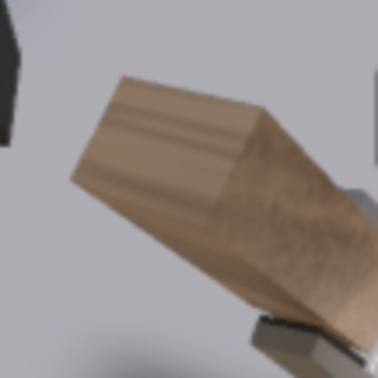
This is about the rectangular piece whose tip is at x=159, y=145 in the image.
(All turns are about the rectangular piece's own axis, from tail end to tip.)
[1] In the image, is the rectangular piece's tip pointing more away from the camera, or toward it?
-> toward
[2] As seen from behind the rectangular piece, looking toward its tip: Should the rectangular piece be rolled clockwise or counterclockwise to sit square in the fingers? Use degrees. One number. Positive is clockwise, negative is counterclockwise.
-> 9
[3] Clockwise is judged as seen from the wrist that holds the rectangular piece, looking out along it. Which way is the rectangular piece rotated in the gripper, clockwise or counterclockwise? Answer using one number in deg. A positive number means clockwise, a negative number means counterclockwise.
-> -9
